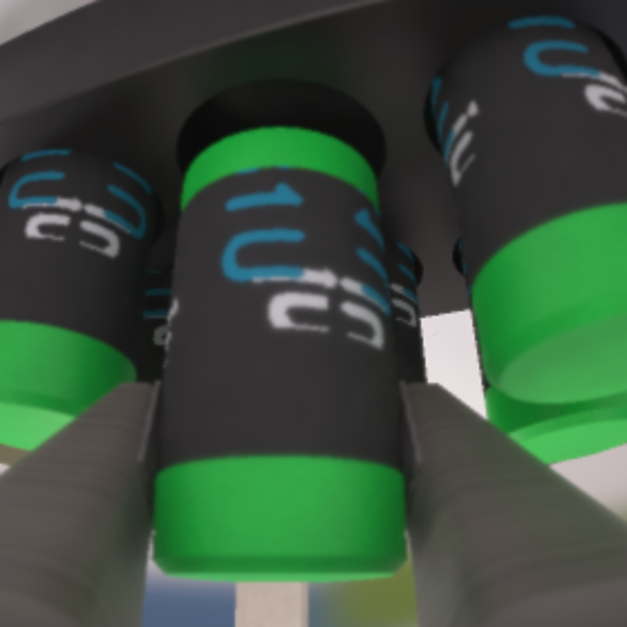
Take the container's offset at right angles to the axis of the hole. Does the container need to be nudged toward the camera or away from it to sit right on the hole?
Toward it
